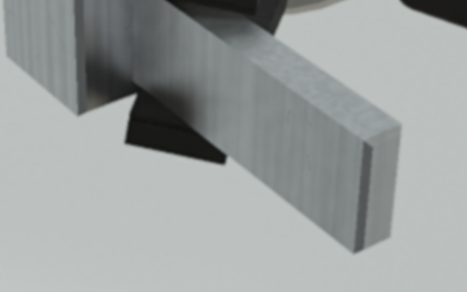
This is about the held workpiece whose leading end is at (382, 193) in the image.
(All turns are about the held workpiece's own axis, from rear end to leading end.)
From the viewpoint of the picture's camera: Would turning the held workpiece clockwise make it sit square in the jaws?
Yes
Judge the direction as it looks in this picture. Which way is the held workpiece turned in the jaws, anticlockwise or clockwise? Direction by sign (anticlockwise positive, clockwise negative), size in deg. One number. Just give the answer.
+10.8
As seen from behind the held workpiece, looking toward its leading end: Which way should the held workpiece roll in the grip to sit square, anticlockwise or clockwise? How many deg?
10.8° anticlockwise
